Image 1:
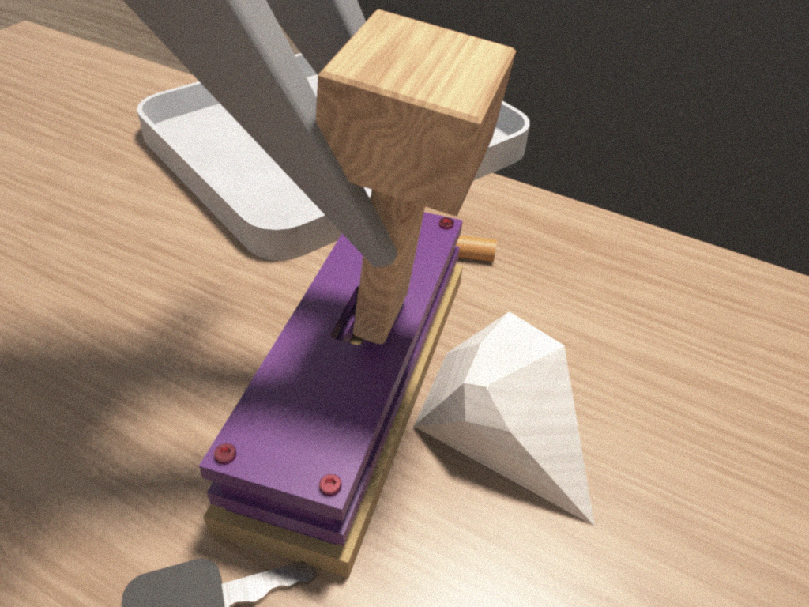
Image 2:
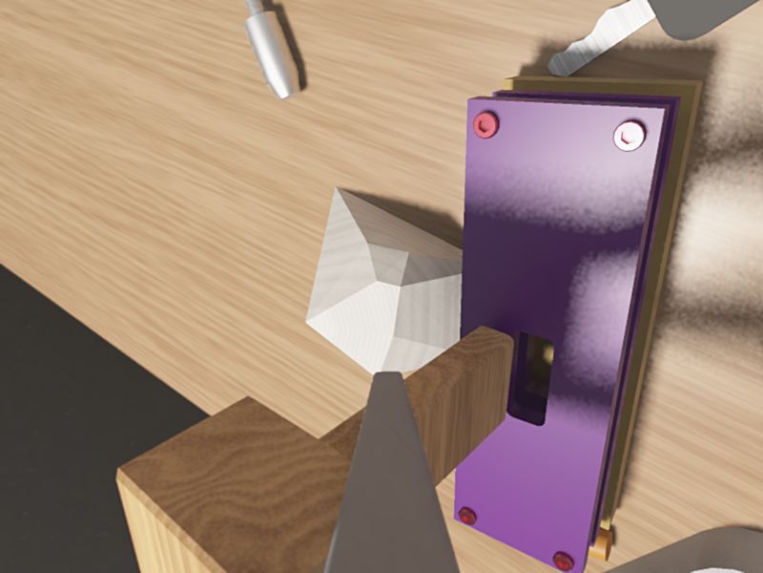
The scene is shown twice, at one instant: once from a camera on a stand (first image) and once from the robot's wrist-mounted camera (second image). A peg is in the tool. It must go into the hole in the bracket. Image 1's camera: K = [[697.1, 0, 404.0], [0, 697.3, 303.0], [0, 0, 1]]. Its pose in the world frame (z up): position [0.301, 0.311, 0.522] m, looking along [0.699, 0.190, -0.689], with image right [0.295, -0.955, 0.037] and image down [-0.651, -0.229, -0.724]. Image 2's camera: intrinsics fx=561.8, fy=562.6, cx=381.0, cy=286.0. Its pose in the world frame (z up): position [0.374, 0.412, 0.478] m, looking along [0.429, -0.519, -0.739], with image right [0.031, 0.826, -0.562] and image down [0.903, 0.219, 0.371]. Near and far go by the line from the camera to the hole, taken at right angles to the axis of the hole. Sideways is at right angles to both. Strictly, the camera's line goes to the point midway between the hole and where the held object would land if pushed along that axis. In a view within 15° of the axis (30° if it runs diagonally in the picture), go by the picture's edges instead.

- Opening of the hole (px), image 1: [359, 313]
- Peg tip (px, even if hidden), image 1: [381, 313]
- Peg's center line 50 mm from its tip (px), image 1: [400, 197]
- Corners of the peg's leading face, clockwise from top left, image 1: [381, 285], [405, 292], [380, 344], [355, 335]
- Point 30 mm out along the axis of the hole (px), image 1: [358, 246]
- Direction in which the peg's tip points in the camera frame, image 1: [-0.14, 0.68, 0.72]
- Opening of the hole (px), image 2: [528, 379]
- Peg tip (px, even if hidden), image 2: [493, 373]
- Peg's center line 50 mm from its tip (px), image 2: [372, 473]
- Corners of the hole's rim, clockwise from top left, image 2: [511, 329], [554, 340], [544, 428], [505, 414]
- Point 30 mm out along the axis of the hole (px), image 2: [481, 443]
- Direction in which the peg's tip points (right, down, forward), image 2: [0.65, -0.32, 0.69]
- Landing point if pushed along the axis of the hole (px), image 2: [499, 365]
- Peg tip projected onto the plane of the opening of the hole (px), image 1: [380, 322]

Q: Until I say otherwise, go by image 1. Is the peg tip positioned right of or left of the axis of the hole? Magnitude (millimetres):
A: Right, 7.5 mm

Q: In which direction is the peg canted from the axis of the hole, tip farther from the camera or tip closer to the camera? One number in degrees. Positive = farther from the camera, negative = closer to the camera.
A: +3

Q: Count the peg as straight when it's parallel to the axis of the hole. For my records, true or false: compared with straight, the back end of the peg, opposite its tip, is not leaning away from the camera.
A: True

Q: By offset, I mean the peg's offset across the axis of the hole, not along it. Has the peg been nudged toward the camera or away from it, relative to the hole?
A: Toward it
